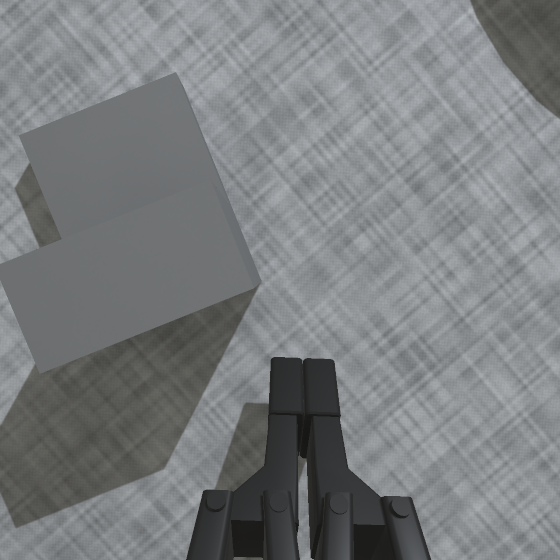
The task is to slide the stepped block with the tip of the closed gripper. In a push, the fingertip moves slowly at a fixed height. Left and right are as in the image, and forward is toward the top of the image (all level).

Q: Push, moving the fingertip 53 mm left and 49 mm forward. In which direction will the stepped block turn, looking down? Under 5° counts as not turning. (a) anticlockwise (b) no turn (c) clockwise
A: b
